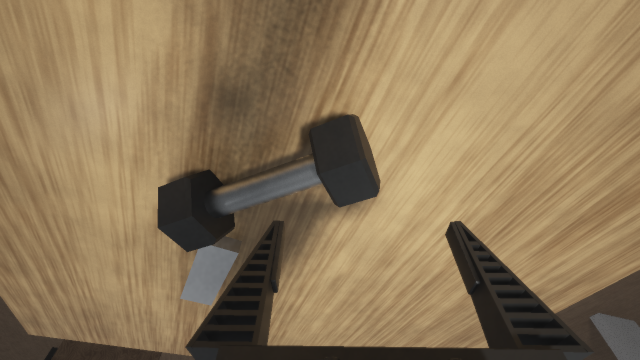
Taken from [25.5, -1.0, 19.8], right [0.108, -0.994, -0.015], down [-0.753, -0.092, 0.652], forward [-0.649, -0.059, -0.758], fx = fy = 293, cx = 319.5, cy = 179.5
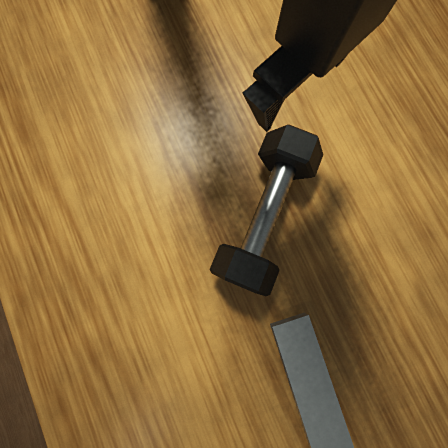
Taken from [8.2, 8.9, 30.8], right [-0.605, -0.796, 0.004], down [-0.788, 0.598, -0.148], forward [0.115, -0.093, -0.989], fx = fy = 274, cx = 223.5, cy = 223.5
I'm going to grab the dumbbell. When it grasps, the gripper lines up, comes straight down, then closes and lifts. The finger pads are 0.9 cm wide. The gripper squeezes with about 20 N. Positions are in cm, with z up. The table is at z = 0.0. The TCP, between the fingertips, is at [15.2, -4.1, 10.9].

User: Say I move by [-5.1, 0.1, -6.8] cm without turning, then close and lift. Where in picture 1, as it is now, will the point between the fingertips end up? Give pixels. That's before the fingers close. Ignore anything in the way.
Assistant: [340, 201]

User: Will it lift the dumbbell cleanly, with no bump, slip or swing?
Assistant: No

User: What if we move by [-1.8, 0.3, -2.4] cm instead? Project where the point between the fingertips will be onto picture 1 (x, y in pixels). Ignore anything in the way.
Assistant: [350, 214]

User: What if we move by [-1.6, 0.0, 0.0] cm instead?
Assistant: [358, 248]

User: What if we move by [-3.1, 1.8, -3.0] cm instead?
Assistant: [320, 219]
